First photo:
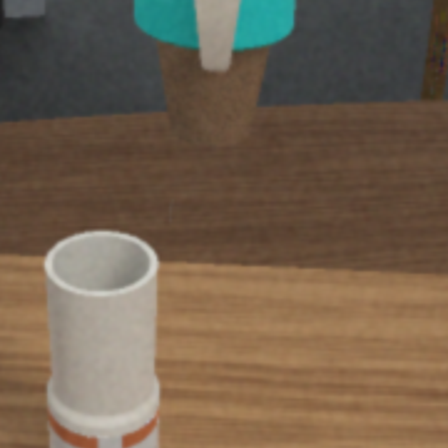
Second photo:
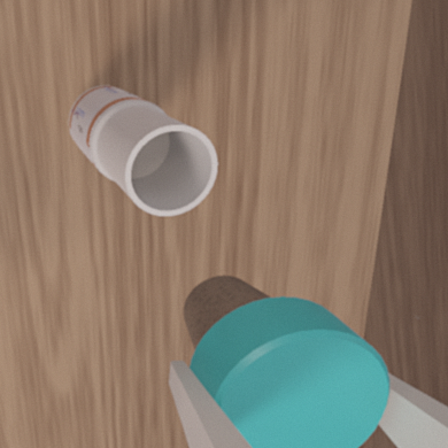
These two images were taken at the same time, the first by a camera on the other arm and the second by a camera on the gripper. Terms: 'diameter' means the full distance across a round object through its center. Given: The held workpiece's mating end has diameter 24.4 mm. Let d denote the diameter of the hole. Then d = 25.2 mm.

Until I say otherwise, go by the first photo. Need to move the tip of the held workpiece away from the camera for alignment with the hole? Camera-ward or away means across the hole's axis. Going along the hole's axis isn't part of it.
yes

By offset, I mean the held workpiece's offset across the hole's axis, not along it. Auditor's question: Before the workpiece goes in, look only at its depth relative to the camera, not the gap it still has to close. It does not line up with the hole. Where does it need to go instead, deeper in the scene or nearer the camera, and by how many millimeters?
Deeper in the scene, 2.3 mm

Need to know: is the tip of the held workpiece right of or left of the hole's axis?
right

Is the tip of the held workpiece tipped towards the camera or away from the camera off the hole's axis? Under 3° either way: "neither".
neither

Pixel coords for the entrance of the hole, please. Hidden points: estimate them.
(101, 262)

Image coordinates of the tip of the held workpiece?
(209, 127)

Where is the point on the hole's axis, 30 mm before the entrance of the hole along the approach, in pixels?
(99, 157)

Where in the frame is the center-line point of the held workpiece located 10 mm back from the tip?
(211, 88)

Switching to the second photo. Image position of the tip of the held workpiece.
(218, 307)

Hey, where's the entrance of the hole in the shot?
(171, 171)

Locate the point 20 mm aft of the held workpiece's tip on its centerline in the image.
(253, 350)

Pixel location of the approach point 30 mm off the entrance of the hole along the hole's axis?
(210, 201)

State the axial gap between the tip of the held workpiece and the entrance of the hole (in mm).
39.5

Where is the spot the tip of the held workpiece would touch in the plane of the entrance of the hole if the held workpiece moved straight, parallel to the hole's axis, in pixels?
(168, 249)

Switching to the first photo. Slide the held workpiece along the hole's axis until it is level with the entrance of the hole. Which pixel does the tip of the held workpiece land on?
(202, 269)

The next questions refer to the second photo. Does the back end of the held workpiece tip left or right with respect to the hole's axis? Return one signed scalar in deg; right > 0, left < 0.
-1

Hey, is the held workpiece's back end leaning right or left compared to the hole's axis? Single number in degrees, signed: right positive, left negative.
-1

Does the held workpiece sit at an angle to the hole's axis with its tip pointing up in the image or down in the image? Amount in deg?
0°

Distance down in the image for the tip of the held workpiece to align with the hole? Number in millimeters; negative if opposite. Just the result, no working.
-25.8

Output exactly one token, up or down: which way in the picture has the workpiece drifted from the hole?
down
